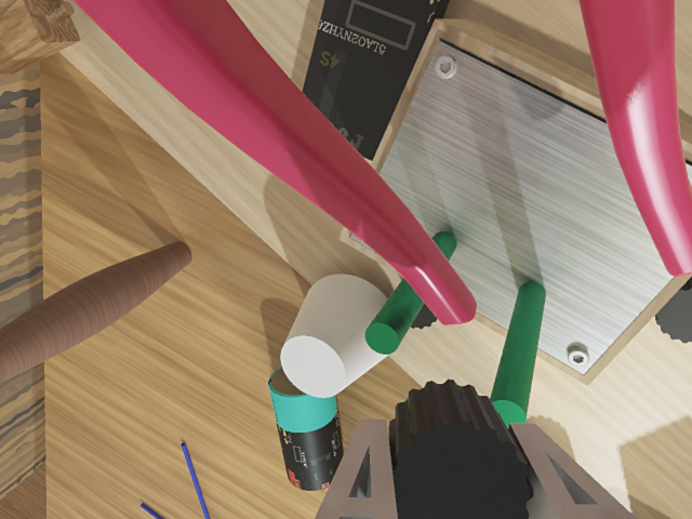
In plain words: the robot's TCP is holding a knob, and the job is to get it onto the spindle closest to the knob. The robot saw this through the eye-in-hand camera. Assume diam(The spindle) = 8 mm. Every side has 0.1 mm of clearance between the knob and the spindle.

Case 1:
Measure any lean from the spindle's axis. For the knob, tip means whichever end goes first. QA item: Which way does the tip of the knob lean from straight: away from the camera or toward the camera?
The tip leans 23° away from the camera.

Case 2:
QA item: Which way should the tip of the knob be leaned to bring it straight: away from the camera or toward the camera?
The tip should be leaned 23° toward the camera.

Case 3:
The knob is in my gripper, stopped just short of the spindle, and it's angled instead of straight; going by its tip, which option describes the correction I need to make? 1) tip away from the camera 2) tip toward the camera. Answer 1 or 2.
2

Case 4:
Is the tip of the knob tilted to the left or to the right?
The tip is tilted to the left.

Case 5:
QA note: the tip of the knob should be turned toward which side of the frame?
Right

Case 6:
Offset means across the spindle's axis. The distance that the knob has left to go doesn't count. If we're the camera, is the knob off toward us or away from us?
toward us

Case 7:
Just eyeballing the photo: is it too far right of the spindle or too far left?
It's too far left.

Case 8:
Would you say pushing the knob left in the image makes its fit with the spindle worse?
Yes
